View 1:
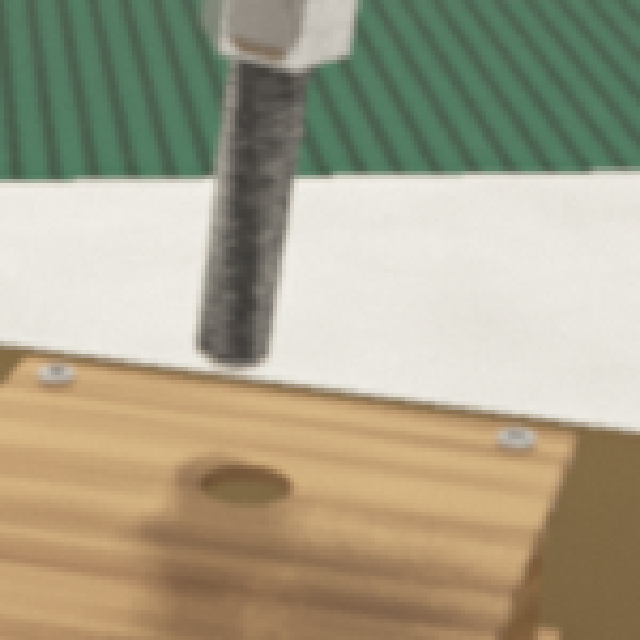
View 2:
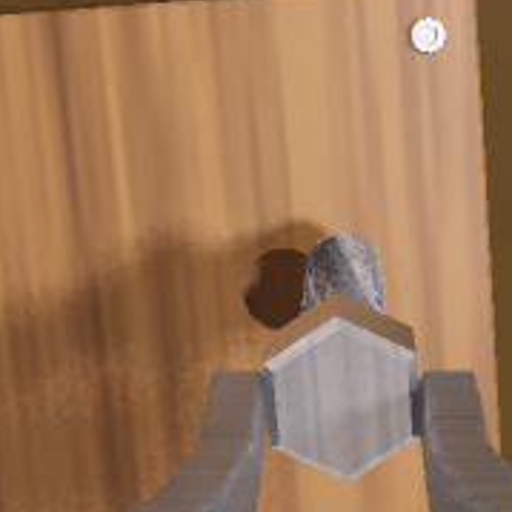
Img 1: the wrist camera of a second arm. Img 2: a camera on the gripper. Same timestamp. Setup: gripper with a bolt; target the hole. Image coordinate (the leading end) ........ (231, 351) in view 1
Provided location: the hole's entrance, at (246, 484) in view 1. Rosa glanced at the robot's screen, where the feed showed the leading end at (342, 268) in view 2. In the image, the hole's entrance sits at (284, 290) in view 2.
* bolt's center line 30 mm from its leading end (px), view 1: (269, 76)
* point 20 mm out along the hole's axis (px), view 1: (251, 298)
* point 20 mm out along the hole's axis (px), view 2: (292, 320)
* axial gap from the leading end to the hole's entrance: 11 mm
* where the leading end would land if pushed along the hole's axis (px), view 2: (335, 254)
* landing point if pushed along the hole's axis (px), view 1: (228, 455)
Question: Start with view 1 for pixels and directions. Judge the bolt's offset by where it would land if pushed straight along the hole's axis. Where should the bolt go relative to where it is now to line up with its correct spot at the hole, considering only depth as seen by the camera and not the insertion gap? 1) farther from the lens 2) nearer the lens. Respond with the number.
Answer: 2
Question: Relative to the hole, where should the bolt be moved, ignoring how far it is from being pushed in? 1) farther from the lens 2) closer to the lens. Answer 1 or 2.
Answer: 2
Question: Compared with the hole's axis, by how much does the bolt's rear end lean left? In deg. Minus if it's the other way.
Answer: -6
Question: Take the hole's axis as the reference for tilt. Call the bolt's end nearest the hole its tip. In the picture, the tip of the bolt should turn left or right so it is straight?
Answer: right
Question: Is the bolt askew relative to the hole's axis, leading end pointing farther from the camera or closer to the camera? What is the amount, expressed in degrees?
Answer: farther, 6°
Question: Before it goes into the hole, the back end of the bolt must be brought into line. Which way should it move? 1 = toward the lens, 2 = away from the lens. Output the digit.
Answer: 2
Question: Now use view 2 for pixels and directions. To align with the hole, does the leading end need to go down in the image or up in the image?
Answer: down
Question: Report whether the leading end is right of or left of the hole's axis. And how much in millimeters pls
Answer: right, 6 mm
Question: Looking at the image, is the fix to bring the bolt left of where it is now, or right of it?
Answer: The fix is to bring it left.
